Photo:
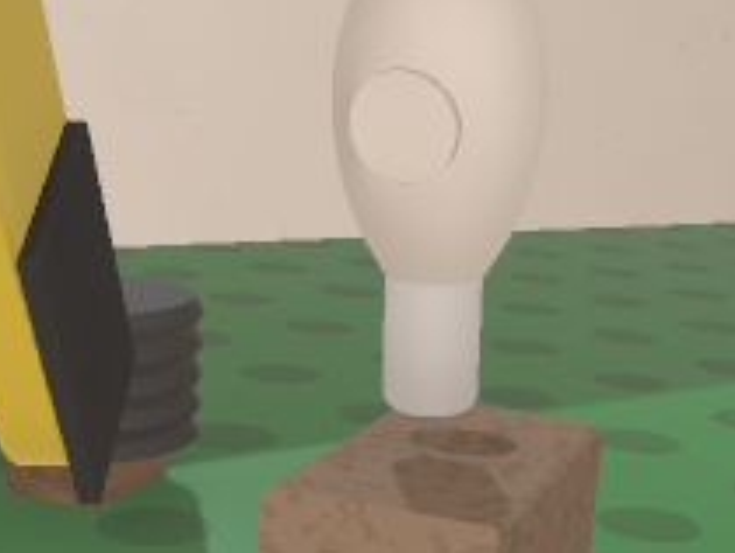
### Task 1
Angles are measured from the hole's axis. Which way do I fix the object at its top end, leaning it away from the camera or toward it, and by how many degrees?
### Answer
Away from the camera, 11°
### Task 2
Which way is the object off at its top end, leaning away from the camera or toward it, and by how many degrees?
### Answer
Toward the camera, 11°
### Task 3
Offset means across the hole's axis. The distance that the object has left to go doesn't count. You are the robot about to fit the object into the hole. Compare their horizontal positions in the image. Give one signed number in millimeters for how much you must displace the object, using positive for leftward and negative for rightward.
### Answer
-3.7 mm
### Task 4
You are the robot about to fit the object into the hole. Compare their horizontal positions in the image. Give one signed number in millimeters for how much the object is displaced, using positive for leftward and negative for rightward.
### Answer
+3.7 mm
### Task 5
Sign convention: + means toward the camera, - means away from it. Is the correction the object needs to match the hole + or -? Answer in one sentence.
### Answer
The correction is -.
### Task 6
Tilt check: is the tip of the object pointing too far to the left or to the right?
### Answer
right
